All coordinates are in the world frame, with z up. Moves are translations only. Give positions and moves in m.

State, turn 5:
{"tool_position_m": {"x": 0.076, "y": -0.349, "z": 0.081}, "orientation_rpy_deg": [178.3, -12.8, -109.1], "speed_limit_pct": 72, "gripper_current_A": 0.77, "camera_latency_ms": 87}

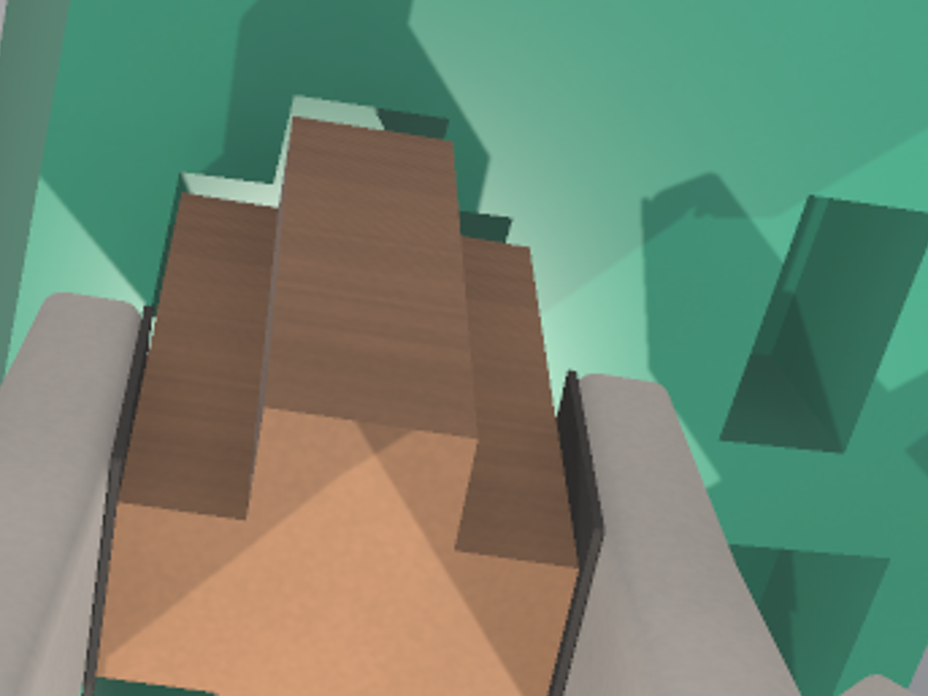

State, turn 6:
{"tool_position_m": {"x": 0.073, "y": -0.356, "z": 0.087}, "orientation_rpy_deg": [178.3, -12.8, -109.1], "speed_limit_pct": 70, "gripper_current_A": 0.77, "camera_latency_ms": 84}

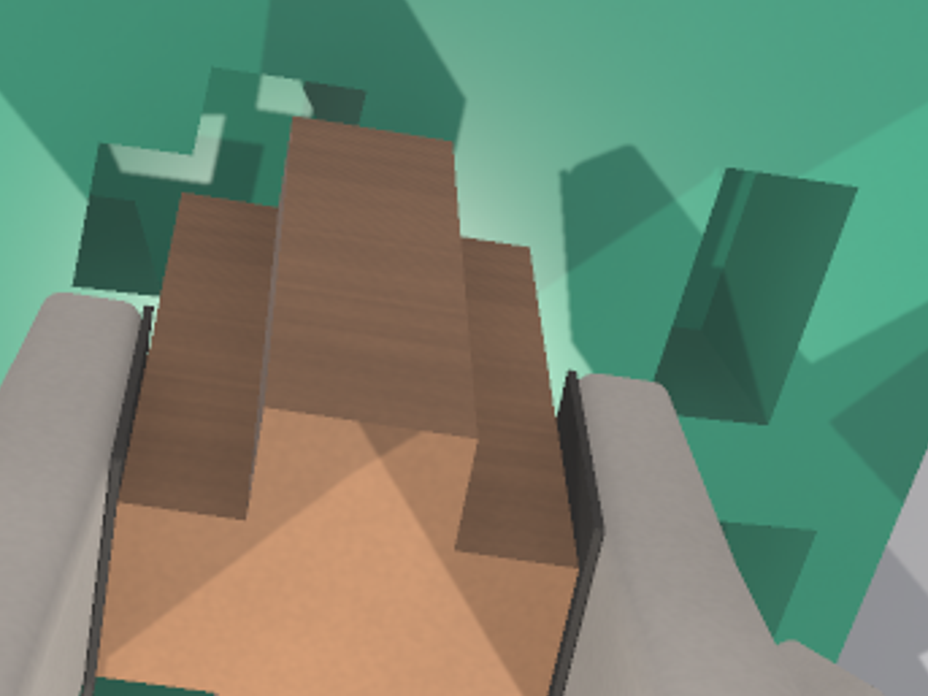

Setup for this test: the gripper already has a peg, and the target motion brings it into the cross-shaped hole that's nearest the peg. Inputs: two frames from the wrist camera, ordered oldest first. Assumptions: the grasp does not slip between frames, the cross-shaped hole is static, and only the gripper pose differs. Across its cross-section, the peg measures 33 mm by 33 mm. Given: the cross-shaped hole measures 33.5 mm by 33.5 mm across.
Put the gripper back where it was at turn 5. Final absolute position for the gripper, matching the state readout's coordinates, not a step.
{"x": 0.076, "y": -0.349, "z": 0.081}
